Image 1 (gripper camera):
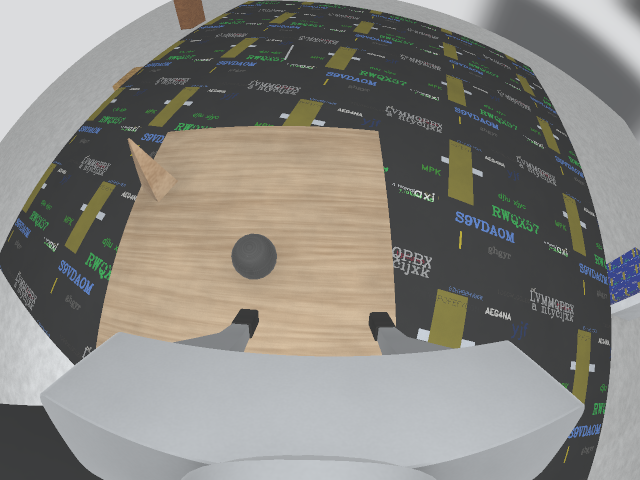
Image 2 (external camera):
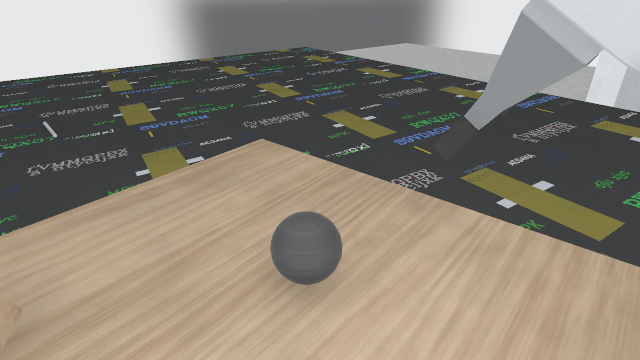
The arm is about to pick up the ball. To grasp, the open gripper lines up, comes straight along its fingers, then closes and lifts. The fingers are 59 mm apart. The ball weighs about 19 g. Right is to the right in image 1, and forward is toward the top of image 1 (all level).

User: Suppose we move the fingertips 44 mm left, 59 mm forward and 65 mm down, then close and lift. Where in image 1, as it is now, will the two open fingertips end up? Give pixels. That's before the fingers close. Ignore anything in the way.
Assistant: (228, 258) and (296, 260)

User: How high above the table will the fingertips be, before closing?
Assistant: 22 mm

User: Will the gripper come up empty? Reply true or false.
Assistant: false
